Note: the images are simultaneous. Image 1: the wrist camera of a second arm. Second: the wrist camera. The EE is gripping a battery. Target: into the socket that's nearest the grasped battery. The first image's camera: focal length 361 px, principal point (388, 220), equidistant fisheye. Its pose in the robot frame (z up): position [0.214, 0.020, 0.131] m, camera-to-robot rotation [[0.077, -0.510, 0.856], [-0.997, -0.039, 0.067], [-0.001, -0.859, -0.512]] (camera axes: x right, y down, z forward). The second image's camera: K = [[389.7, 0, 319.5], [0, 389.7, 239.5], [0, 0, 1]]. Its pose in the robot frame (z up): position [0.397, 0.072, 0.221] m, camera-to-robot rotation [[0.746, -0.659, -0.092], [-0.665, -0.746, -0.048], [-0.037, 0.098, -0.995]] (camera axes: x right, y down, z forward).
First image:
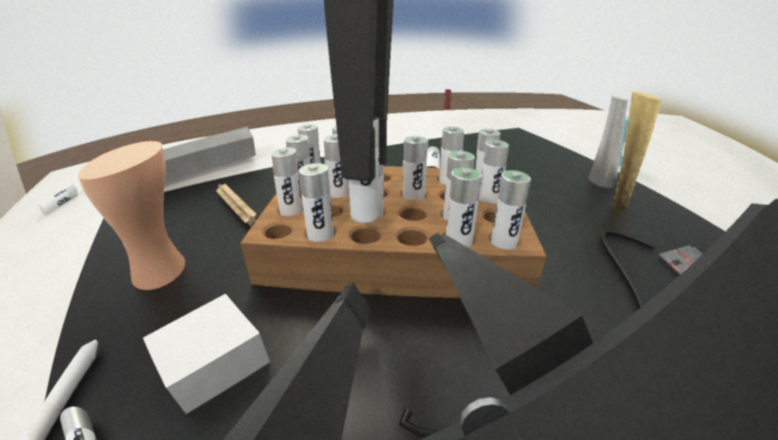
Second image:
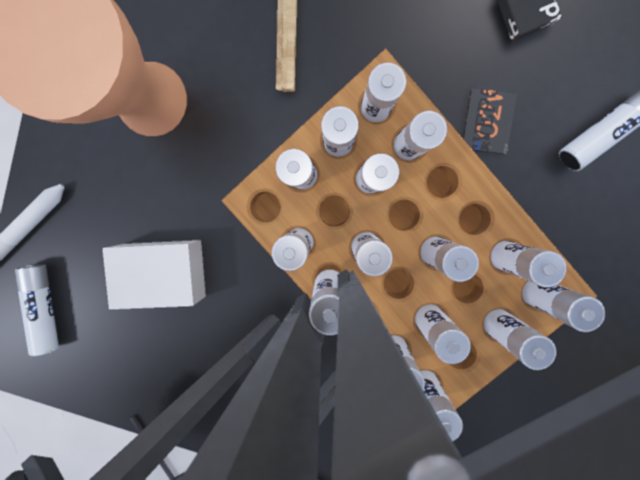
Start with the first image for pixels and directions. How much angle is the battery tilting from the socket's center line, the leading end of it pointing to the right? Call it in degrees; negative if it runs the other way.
0
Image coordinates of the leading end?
(364, 215)
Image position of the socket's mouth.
(365, 233)
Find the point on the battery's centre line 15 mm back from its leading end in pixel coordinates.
(364, 189)
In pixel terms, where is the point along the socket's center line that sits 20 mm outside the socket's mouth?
(364, 199)
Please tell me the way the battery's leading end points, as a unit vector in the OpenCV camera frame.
[-0.01, 0.86, 0.51]
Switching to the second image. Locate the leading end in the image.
(329, 284)
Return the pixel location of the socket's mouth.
(330, 280)
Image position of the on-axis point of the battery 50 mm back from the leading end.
(329, 315)
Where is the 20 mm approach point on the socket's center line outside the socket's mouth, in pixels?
(329, 288)
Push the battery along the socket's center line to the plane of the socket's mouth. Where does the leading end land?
(330, 280)
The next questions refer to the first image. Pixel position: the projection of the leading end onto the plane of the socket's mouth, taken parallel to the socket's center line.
(365, 233)
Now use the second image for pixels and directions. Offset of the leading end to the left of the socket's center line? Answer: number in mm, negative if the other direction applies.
0
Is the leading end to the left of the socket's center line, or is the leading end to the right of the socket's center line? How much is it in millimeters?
0 mm
